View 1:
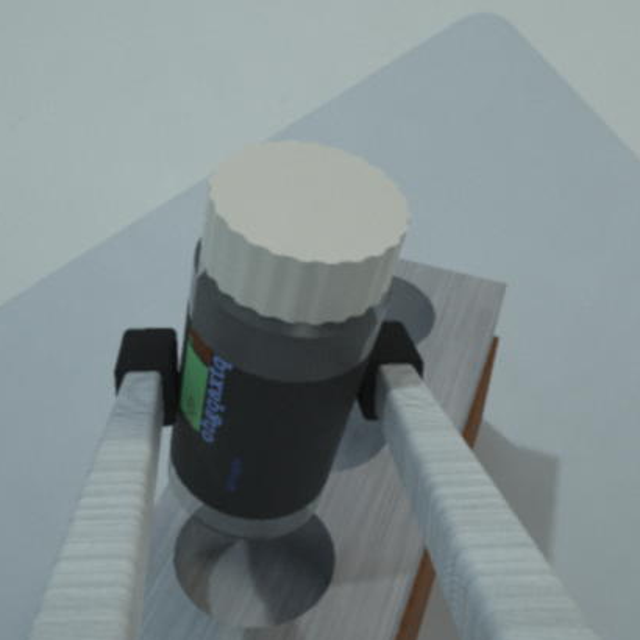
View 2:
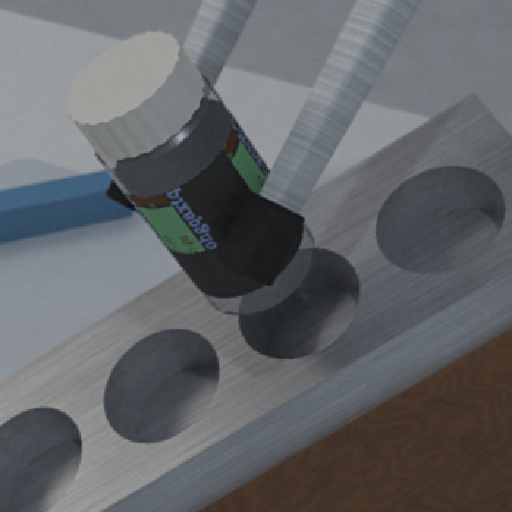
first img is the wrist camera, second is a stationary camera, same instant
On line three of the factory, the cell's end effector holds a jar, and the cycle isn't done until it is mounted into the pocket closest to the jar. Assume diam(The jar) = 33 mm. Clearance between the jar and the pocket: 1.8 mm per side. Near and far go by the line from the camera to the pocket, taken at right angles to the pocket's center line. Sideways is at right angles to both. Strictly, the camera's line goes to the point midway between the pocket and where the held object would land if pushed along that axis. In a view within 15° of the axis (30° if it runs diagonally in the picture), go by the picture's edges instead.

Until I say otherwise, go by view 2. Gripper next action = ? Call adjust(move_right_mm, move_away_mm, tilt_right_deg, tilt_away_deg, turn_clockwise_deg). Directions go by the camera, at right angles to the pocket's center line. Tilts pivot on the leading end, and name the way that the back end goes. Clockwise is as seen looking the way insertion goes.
adjust(3.0, 3.1, 1, -8, 0)
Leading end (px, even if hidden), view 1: (244, 478)
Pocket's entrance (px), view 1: (254, 554)
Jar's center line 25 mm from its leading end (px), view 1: (262, 400)
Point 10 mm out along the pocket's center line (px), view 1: (254, 528)
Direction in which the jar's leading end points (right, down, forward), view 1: [-0.12, 0.69, 0.72]
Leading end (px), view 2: (262, 270)
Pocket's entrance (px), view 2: (298, 302)
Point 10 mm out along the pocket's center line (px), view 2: (284, 282)
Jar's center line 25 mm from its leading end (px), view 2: (217, 208)
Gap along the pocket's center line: 22.7 mm
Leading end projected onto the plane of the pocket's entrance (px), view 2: (294, 315)
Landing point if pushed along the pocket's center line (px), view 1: (245, 540)
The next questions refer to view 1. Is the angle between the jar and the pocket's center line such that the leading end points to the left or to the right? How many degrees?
Left, 8.2°
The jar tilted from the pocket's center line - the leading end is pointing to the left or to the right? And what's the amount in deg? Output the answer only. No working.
Left, 8.2°
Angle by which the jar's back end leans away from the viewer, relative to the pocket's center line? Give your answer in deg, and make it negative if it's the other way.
-1.9
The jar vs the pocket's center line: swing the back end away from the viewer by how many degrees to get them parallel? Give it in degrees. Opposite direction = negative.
+1.9
